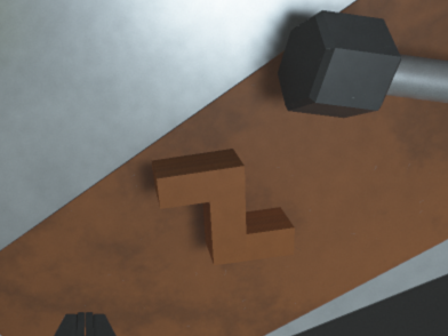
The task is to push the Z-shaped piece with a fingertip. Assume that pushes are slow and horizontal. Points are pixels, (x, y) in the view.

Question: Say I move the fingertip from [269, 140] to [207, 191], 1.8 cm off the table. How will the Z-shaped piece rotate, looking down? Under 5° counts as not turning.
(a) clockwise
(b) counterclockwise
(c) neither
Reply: b

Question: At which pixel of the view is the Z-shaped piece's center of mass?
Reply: [223, 207]

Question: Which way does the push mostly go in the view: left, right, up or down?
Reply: left
